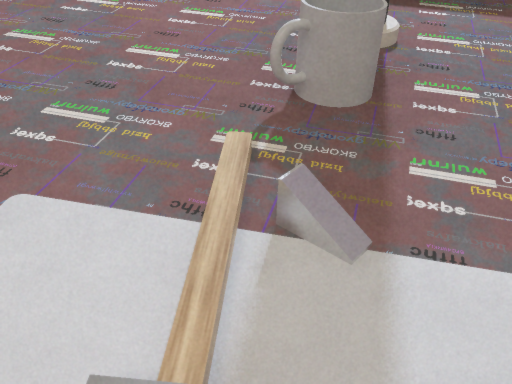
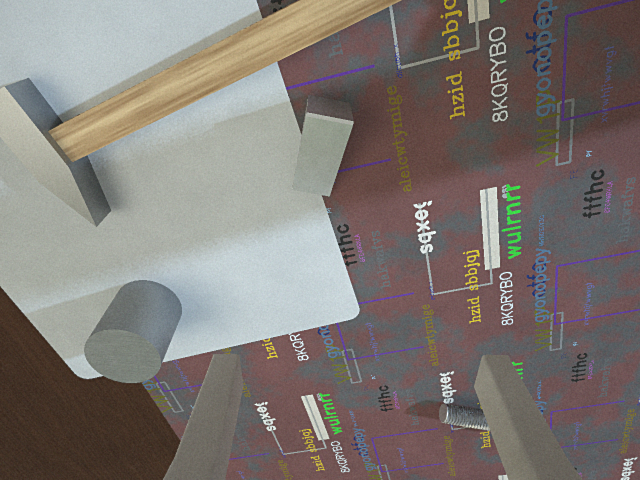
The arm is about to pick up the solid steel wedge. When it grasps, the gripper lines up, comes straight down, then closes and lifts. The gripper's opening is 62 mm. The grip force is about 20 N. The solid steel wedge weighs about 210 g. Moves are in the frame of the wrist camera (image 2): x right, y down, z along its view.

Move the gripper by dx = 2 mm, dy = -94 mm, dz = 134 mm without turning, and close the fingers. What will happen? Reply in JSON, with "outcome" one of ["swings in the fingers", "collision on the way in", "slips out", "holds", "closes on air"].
{"outcome": "holds"}

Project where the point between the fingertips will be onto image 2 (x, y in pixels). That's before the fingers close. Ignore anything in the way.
[341, 134]

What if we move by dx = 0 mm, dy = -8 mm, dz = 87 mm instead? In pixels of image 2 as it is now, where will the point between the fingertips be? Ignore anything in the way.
[342, 298]

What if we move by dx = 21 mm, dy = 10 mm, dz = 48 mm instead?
[403, 358]

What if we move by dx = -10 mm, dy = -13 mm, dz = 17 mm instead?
[320, 311]
